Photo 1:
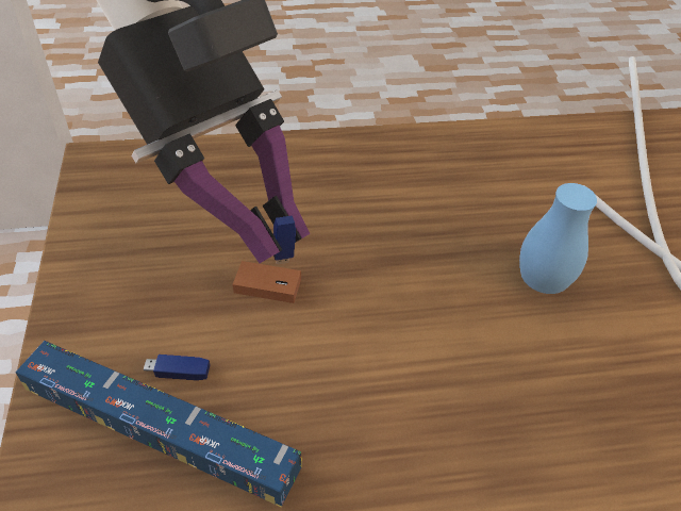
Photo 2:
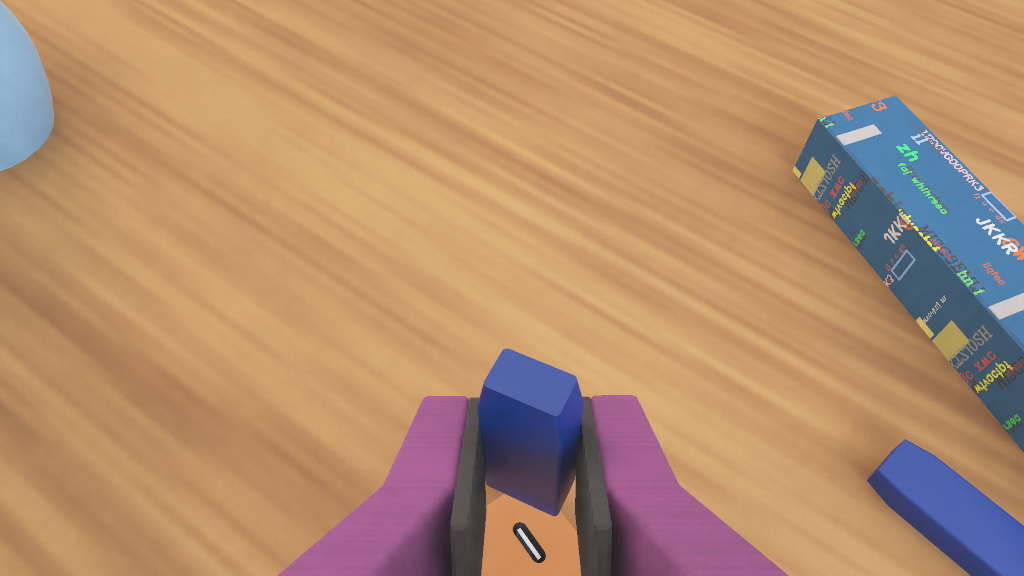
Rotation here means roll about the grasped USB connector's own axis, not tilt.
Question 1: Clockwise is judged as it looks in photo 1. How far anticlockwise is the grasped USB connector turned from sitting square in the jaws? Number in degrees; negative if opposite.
-25.8

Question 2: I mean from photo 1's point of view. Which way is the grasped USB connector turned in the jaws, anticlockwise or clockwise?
clockwise

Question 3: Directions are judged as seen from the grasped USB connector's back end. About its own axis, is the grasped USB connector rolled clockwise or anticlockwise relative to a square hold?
clockwise
